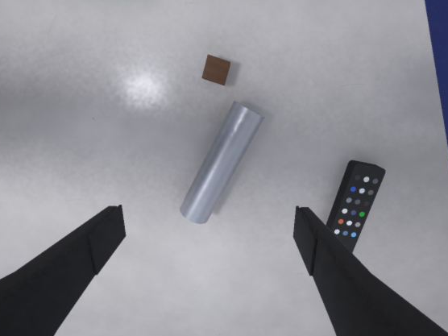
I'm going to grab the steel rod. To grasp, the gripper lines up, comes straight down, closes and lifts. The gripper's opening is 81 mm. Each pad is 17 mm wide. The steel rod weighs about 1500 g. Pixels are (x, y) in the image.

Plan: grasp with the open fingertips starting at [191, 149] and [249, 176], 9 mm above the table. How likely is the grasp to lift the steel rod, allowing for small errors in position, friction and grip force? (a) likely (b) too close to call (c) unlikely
a
